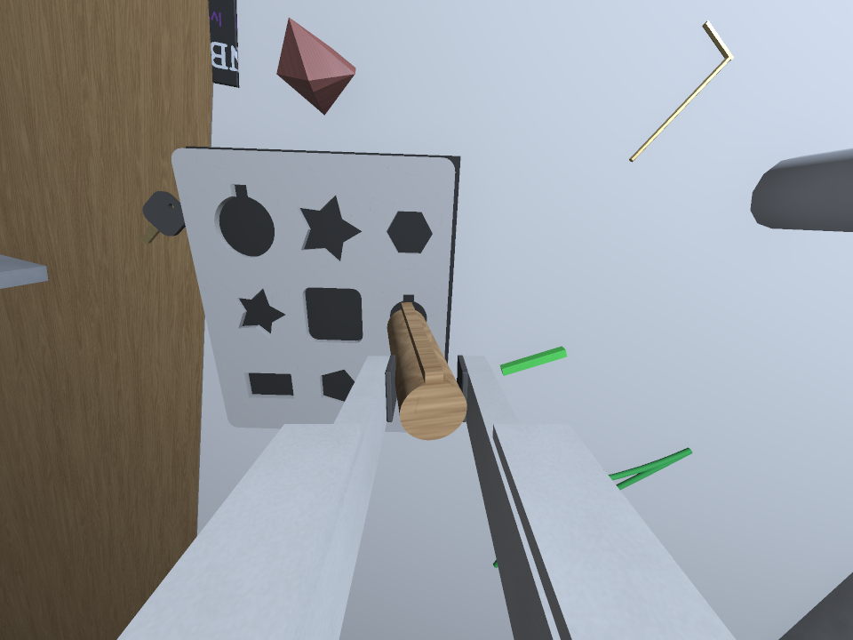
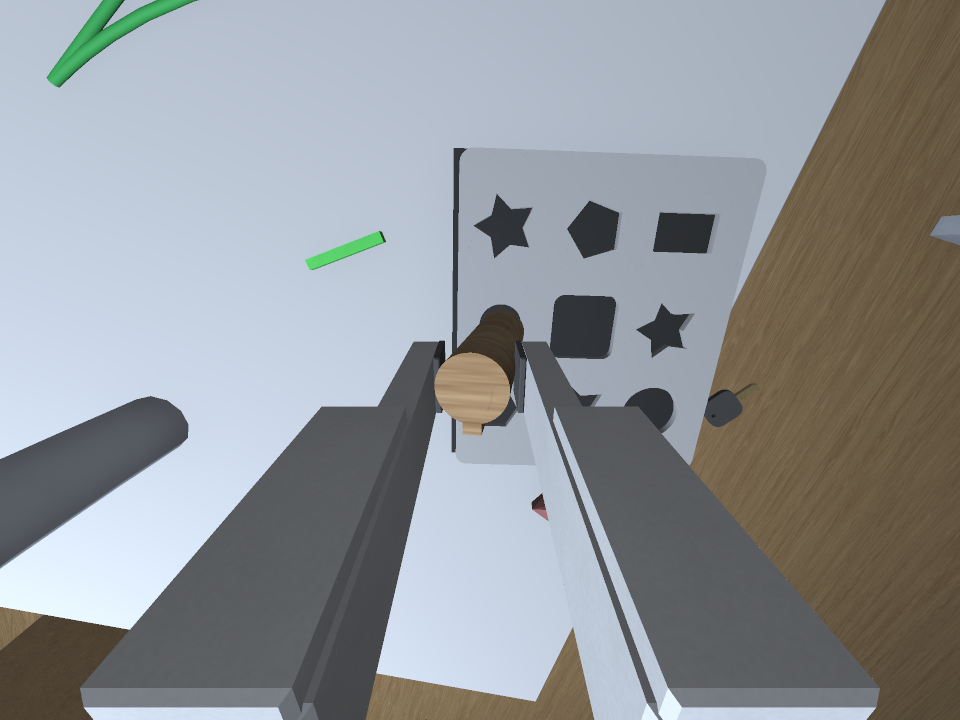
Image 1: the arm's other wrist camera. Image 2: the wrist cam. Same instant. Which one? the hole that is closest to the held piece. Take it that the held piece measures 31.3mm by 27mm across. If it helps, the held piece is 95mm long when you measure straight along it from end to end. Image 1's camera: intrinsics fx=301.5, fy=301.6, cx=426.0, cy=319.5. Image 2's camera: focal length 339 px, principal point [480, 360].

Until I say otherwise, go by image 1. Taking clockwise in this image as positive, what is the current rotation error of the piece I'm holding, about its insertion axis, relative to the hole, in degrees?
-2°

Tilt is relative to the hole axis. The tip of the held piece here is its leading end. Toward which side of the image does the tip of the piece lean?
Left

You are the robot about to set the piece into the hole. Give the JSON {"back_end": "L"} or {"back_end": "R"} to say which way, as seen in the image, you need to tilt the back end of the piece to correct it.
{"back_end": "L"}

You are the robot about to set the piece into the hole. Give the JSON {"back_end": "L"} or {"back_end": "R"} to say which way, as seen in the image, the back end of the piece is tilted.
{"back_end": "R"}
